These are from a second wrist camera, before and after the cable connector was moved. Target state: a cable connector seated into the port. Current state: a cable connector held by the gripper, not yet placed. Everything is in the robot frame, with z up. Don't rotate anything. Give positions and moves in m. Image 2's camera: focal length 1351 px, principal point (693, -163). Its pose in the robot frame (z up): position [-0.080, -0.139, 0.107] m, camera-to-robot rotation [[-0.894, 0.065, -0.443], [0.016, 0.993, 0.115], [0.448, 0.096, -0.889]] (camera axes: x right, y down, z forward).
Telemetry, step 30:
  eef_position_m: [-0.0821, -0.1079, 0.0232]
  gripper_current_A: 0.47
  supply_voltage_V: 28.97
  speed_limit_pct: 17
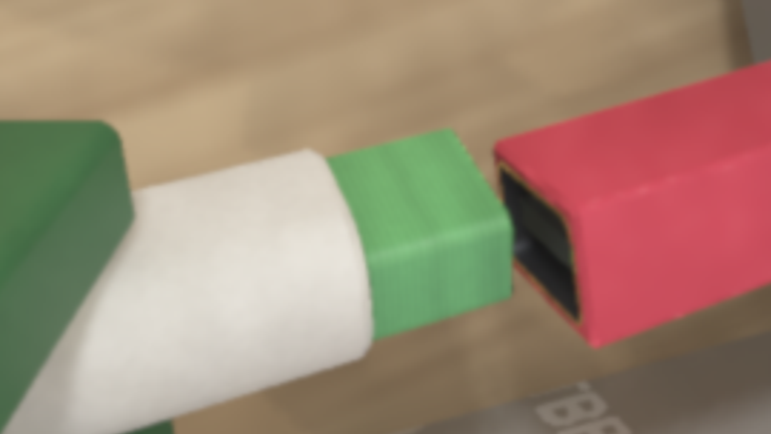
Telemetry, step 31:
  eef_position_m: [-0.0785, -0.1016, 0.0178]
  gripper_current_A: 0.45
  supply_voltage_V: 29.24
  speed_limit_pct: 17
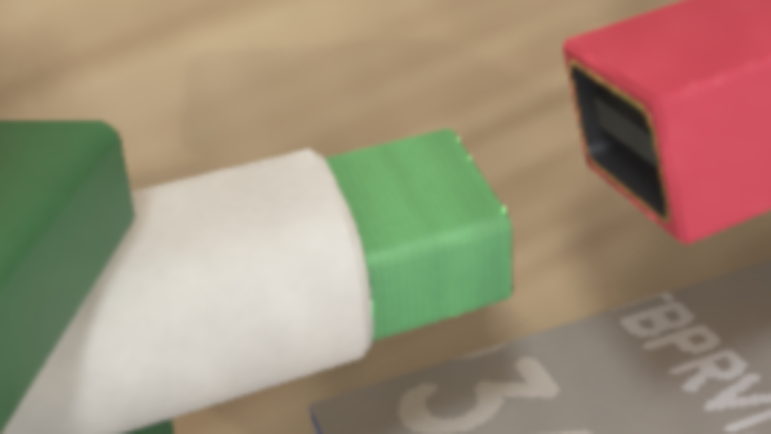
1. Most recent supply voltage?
29.24 V
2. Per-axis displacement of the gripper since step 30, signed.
[0.0036, 0.0063, -0.0054]
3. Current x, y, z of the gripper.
[-0.0785, -0.1016, 0.0178]
